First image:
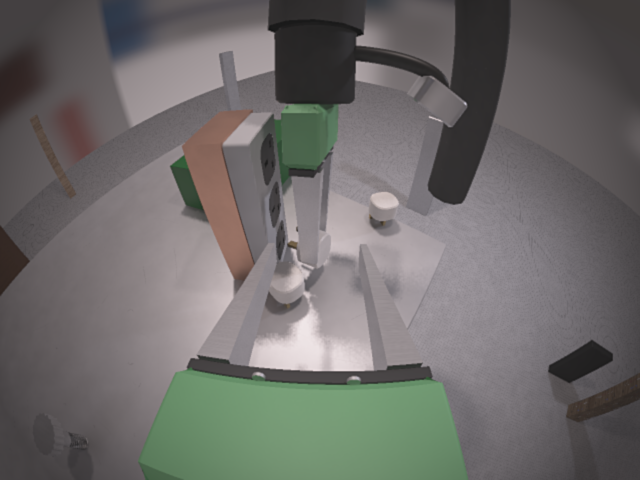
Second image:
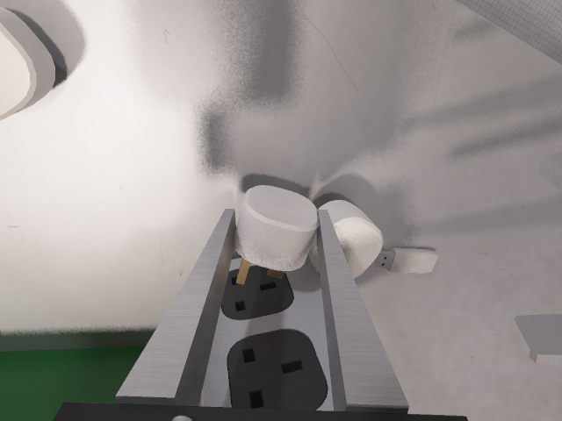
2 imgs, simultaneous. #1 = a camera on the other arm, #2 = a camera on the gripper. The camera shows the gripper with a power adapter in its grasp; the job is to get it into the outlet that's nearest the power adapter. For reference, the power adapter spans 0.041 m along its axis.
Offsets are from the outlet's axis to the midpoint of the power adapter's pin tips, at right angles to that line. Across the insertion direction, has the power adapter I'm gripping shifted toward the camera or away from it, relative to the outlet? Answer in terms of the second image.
It has shifted toward the camera.
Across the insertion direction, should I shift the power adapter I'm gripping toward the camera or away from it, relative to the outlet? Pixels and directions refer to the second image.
I should shift it away from the camera.
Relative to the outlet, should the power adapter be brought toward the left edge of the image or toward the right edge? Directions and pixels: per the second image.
It should be brought toward the left edge.
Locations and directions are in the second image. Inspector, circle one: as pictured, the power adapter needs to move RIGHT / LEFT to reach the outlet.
Left
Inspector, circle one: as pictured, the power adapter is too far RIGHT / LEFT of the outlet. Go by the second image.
Right
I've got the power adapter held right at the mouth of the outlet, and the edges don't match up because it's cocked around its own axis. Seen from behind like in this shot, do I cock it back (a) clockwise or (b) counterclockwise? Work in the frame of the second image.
b
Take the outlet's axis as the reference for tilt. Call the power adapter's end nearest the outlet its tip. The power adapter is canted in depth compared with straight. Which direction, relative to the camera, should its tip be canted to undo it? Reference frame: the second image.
Toward the camera
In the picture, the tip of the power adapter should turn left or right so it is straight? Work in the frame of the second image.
right
